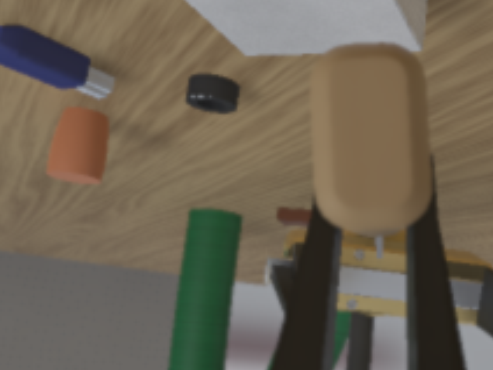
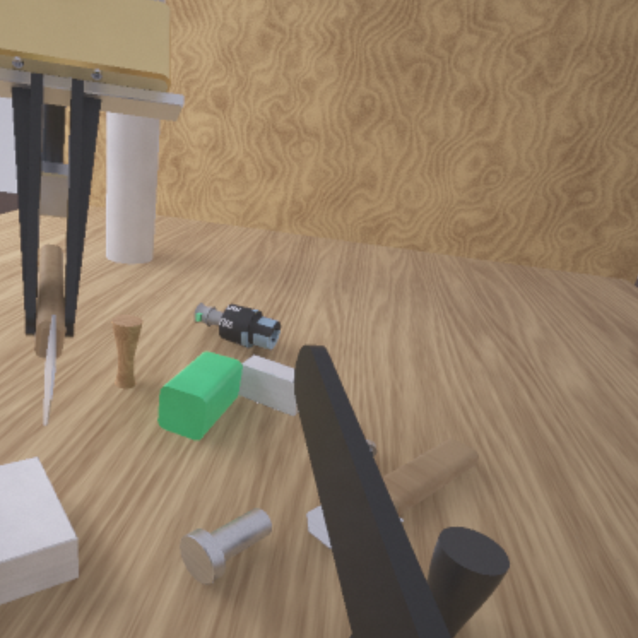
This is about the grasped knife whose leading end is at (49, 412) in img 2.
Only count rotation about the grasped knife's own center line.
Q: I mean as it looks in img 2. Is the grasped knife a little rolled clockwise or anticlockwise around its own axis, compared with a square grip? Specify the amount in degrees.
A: Clockwise, 5°
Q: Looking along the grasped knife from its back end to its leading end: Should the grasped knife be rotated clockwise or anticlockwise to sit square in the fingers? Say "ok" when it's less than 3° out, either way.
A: Clockwise
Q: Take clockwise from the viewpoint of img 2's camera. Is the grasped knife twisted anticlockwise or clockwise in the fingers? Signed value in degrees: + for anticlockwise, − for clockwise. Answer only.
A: -5
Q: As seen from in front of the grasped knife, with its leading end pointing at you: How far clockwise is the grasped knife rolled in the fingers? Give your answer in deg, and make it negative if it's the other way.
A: 5
